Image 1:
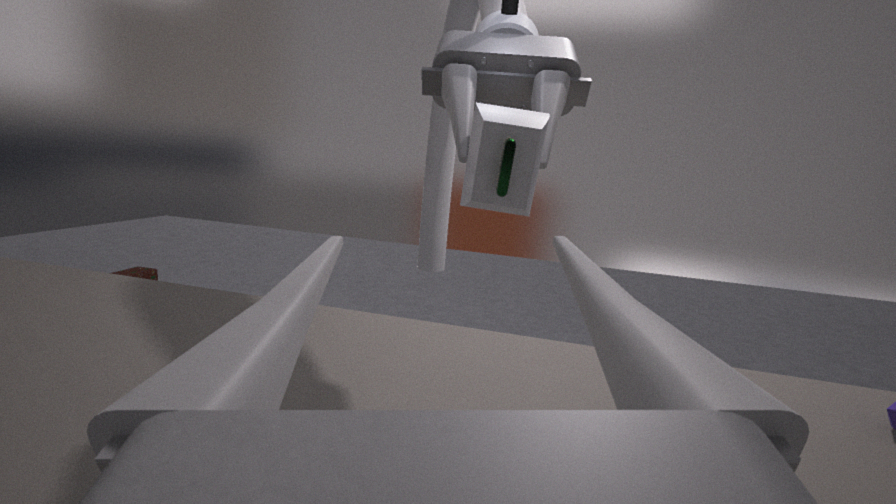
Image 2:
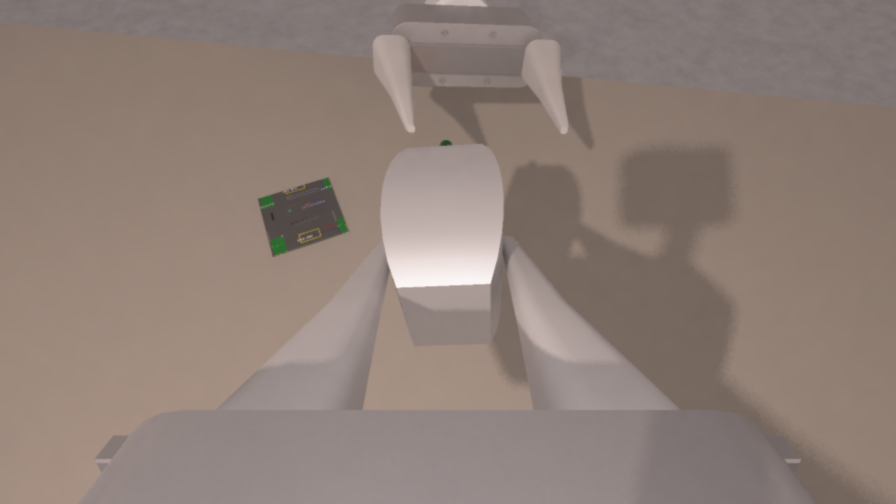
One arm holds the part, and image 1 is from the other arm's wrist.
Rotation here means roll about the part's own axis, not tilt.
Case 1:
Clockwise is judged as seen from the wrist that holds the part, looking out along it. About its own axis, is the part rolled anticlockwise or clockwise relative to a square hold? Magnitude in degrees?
Anticlockwise, 4.3 degrees
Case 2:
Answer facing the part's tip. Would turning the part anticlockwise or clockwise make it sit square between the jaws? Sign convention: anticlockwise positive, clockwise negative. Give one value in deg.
+4.3
